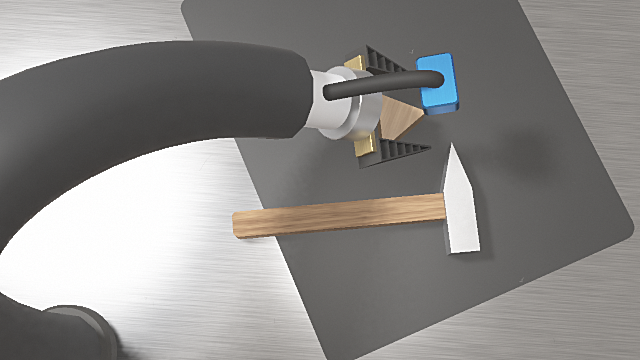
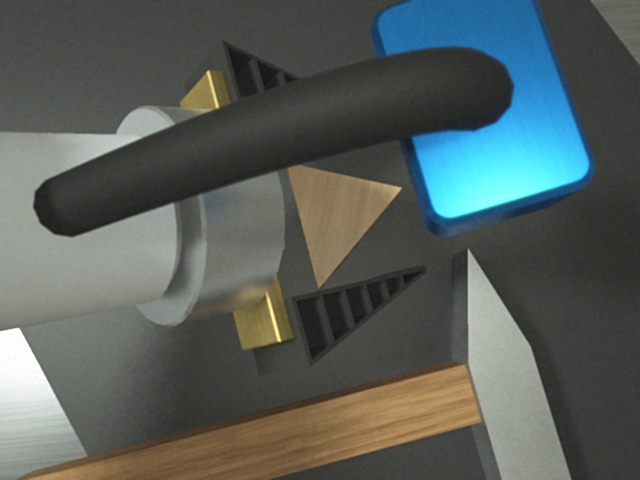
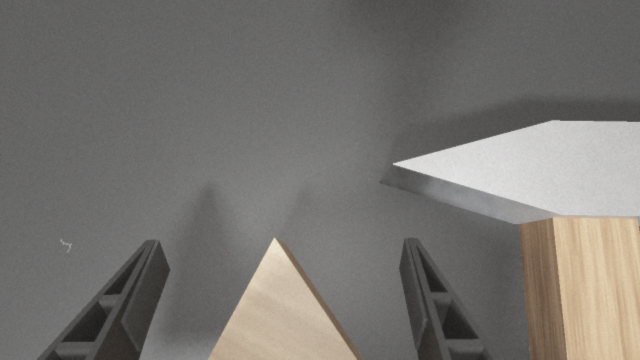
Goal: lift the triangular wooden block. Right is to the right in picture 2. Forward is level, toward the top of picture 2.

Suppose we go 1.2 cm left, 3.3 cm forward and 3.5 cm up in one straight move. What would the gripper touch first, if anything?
Nothing
